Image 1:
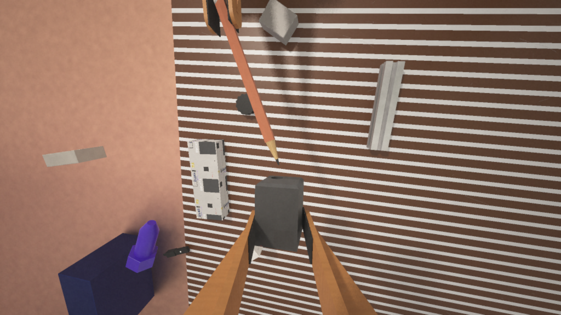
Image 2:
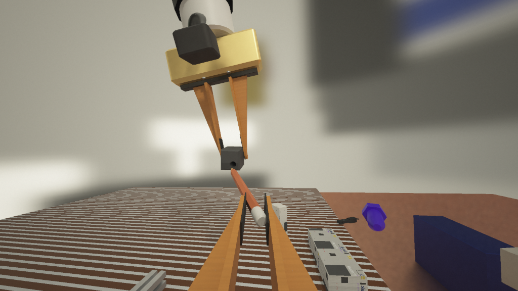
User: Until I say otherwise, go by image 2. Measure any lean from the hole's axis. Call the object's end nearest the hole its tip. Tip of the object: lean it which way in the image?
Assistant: Right
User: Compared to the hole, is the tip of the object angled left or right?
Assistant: Left.
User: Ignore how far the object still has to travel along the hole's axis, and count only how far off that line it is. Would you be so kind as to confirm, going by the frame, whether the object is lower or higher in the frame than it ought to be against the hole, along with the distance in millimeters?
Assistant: Lower, 3.1 mm
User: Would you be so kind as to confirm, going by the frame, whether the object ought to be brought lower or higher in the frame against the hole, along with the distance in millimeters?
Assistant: Higher, 3.1 mm
